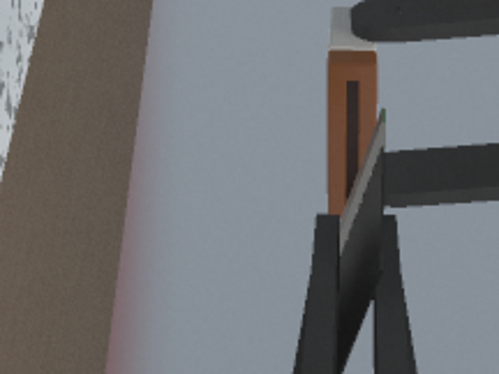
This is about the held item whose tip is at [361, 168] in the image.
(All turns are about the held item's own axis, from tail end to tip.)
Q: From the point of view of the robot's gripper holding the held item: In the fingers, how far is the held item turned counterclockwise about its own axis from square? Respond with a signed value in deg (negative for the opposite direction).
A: -17.3
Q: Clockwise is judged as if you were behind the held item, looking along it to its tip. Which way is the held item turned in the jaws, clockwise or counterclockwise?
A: Clockwise
